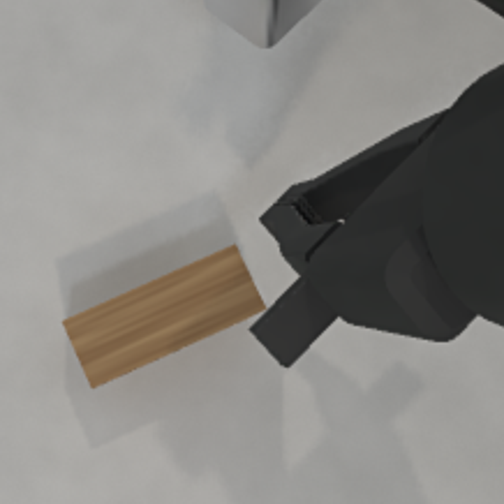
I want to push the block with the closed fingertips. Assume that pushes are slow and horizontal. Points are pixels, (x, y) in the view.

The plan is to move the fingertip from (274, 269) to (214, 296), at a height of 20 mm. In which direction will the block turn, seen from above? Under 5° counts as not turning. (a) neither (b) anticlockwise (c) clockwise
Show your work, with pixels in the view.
In the view, it goes mostly left.
The center of mass is at (160, 320).
The push's line passes through the center of mass.
Pushing left, through the center of mass, slides it with almost no turn.
Answer: a
